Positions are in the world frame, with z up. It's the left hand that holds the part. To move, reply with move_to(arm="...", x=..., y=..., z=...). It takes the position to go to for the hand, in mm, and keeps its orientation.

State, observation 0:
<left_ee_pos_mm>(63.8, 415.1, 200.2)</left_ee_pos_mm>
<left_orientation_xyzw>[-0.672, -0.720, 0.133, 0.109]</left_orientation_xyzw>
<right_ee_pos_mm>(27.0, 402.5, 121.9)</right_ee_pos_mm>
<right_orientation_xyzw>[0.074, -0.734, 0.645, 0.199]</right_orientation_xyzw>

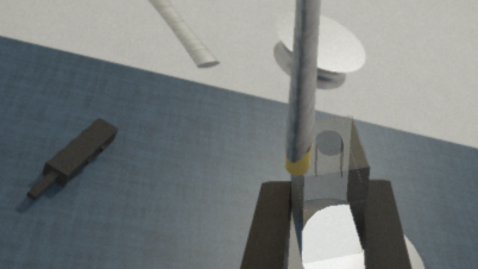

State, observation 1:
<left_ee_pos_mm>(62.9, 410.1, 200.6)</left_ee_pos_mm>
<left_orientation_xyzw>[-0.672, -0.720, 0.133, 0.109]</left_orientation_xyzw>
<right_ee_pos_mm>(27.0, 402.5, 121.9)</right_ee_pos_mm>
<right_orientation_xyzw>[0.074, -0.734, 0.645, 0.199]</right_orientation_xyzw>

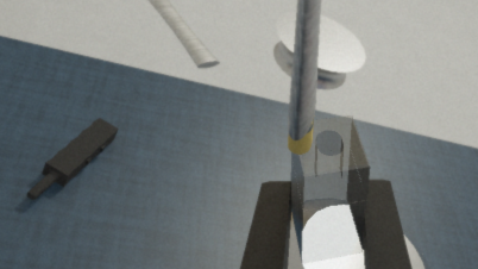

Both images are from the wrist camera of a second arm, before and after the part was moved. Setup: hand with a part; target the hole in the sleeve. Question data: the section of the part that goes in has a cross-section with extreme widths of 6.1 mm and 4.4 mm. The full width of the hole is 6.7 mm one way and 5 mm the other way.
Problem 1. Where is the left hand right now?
(62.9, 410.1, 200.6)
